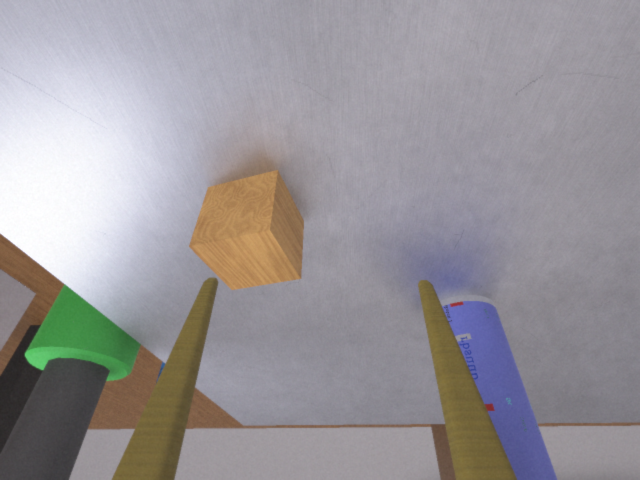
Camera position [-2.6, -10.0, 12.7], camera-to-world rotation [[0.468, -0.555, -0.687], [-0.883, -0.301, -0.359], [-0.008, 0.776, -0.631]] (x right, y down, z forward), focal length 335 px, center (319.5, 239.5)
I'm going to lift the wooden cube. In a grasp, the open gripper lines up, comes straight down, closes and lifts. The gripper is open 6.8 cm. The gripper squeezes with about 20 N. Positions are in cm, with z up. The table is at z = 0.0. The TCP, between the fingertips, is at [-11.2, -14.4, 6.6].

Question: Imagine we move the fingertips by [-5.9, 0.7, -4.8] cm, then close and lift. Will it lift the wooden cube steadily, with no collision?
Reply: No.

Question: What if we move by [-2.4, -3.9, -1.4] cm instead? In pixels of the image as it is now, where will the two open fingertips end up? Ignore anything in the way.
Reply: [295, 301] and [444, 302]

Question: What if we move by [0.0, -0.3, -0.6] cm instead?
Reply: [228, 268] and [421, 270]

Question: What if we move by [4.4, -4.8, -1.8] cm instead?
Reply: [405, 211] and [608, 213]

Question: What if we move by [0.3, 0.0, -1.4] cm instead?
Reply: [227, 243] and [417, 245]
